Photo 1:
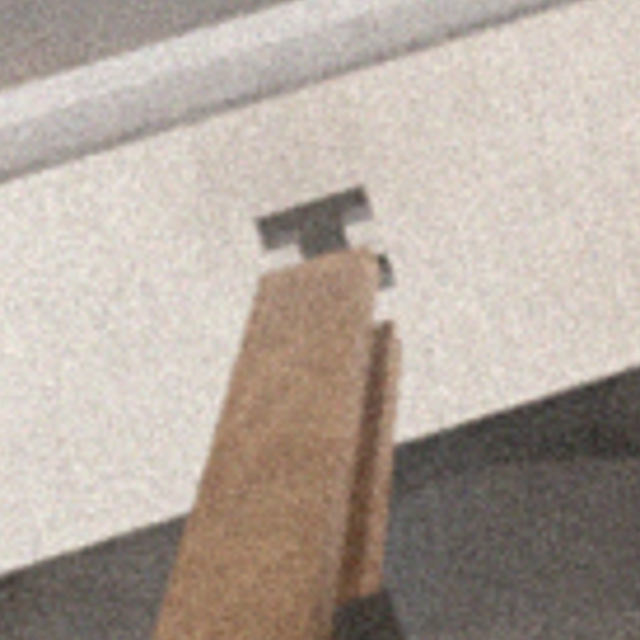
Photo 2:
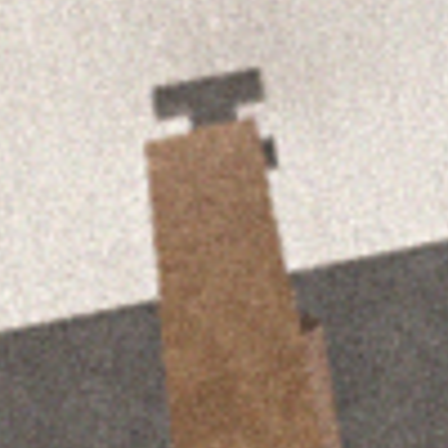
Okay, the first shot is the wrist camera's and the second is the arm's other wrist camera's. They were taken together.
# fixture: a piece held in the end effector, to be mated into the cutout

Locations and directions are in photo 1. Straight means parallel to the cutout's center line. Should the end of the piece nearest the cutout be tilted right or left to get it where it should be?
left
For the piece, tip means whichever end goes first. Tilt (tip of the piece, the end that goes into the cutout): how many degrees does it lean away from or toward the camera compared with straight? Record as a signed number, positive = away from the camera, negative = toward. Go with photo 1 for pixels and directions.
5°
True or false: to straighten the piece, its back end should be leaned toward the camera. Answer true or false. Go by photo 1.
false
